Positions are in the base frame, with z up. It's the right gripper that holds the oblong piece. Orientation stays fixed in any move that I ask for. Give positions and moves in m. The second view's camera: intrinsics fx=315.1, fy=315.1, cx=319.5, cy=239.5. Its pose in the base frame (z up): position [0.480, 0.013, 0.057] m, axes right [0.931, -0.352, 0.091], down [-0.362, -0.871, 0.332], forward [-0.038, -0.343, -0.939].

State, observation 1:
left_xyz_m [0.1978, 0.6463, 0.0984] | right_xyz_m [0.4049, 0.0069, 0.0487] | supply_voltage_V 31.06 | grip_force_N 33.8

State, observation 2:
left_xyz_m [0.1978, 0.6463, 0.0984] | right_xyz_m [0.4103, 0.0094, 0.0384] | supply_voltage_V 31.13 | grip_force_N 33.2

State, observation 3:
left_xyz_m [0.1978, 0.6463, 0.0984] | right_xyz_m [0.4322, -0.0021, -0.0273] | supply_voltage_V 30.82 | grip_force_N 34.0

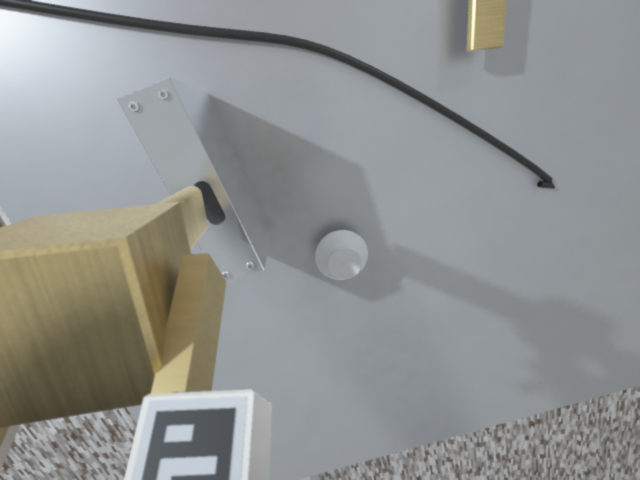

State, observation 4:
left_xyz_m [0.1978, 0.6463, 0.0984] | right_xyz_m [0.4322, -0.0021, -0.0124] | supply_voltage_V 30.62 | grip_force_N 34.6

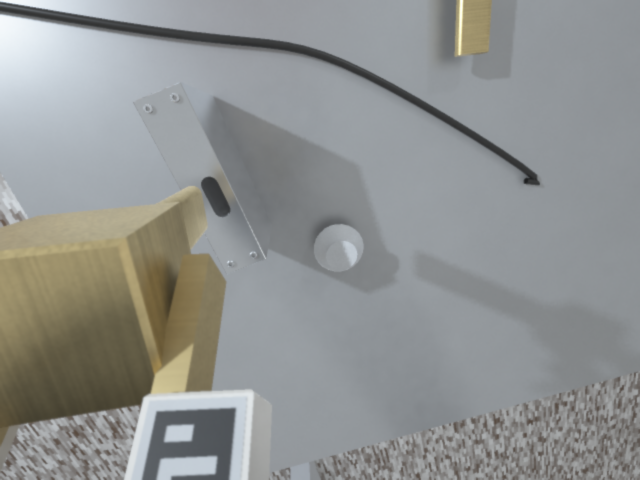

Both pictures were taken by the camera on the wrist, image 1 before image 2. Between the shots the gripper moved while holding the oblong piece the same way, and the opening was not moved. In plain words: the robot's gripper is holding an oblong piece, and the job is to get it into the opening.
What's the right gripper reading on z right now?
-0.0124
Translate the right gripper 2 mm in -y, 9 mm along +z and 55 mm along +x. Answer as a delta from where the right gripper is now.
[0.0550, -0.0020, 0.0090]
